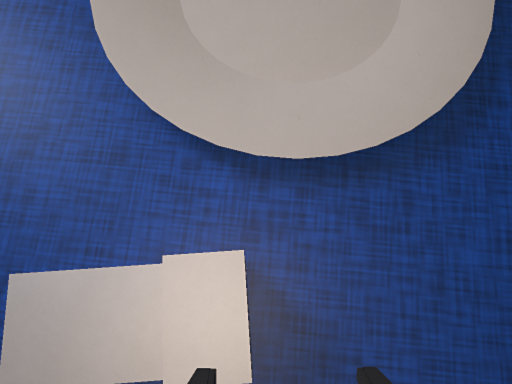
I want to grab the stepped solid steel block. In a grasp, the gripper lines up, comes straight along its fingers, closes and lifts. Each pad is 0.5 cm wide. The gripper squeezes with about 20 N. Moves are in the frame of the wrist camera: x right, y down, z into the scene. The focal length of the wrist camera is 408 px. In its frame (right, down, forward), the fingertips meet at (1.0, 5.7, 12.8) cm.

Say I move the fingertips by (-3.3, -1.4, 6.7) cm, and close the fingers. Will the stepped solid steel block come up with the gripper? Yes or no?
Yes

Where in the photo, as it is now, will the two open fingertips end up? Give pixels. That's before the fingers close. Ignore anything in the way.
(161, 282) and (253, 281)

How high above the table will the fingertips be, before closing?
1.9 cm

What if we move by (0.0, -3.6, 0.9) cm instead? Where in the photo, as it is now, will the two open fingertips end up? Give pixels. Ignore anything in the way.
(219, 256) and (349, 256)
